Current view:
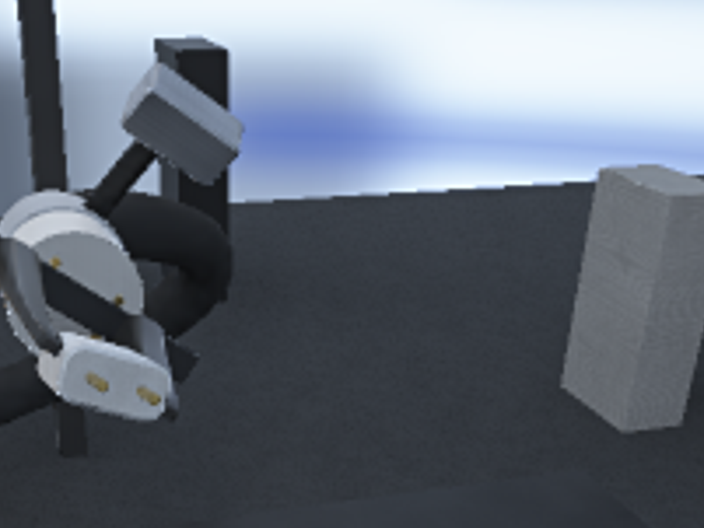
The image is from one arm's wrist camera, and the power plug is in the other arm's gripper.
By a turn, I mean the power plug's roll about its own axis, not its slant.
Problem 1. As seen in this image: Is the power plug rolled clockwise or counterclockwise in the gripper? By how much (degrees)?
14.1 degrees counterclockwise
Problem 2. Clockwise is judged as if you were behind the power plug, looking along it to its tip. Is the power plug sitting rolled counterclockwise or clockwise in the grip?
clockwise
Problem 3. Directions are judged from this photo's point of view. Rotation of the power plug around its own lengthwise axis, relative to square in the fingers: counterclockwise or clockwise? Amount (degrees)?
14.1 degrees counterclockwise
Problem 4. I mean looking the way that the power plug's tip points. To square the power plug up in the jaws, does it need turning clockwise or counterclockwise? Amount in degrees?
14.1 degrees counterclockwise
